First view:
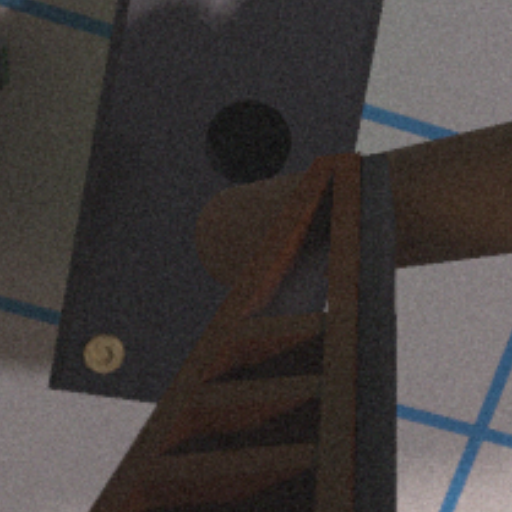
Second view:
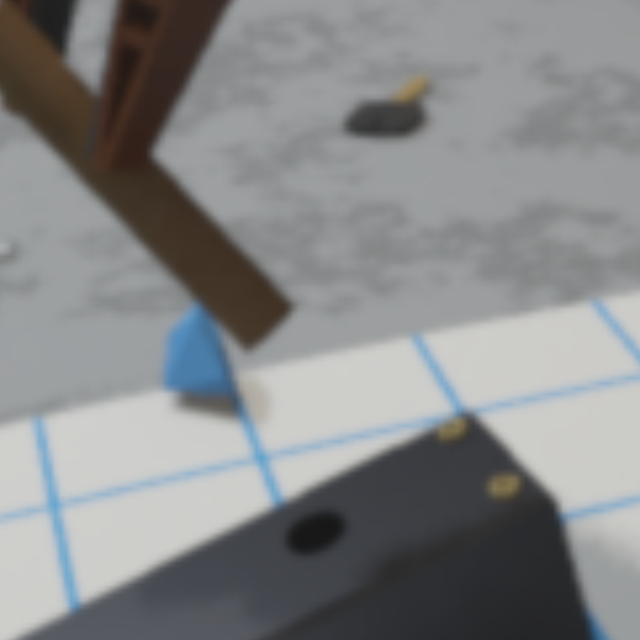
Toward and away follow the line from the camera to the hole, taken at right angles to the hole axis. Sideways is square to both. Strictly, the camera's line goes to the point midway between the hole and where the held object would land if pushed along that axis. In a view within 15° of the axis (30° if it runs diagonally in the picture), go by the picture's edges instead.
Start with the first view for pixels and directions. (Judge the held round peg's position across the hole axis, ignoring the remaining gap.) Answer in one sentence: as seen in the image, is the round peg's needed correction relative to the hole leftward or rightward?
Its needed correction is rightward.
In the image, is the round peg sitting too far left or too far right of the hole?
Left
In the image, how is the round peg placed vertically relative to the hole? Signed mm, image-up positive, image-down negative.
-4.0 mm
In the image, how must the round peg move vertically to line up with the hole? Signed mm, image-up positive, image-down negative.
+4.0 mm
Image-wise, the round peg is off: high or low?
Low
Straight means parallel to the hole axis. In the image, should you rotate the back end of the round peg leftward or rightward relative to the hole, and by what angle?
Leftward, 28°
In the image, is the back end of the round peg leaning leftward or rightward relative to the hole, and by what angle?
Rightward, 28°
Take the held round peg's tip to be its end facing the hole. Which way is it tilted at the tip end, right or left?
left
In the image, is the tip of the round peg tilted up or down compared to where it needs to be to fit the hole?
down
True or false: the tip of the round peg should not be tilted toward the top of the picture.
False
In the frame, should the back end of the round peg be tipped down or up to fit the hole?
down
